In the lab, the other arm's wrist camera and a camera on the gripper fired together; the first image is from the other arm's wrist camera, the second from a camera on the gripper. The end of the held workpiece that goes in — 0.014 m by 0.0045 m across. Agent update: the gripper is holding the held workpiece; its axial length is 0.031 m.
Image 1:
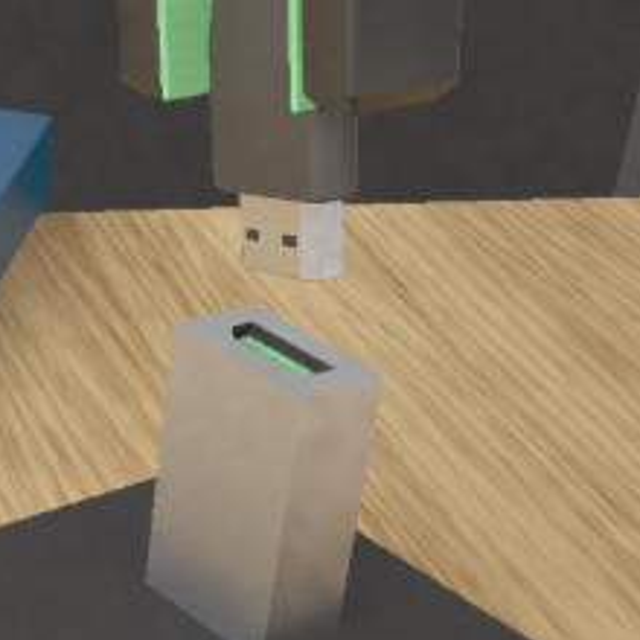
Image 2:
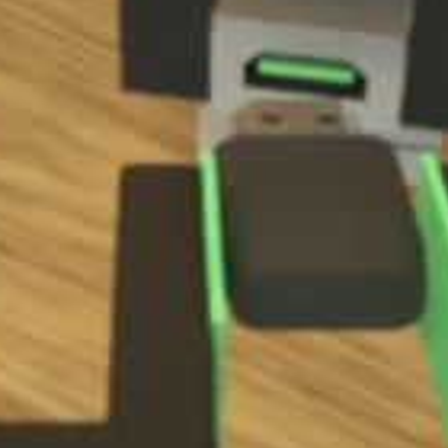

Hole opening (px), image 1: (277, 349)
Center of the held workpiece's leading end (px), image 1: (286, 272)
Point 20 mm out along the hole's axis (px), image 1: (300, 184)
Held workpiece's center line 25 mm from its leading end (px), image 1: (280, 42)
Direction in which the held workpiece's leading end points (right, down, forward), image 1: [0.05, 0.91, 0.42]
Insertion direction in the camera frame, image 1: [-0.10, 0.81, 0.57]
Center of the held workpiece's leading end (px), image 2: (294, 115)
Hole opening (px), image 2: (304, 75)
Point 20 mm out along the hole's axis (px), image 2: (280, 169)
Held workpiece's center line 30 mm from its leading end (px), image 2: (326, 294)
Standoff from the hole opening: 9.7 mm
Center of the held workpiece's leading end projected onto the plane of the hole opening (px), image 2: (305, 73)
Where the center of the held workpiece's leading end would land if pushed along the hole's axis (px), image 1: (275, 349)
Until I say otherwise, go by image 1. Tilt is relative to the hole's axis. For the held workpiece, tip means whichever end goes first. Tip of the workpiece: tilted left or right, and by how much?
Right by 10°
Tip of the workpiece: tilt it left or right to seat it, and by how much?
Left by 10°
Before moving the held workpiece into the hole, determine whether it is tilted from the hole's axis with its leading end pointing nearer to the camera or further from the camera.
Nearer
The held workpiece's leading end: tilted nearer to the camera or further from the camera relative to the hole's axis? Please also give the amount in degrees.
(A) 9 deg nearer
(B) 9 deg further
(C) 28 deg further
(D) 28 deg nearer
A
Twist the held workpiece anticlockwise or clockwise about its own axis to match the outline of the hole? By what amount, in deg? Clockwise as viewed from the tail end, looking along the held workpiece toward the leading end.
0 deg
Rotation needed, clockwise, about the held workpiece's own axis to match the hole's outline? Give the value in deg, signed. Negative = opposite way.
0
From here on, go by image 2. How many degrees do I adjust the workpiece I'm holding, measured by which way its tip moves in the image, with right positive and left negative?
13°
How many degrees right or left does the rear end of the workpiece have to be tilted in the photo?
13° left.
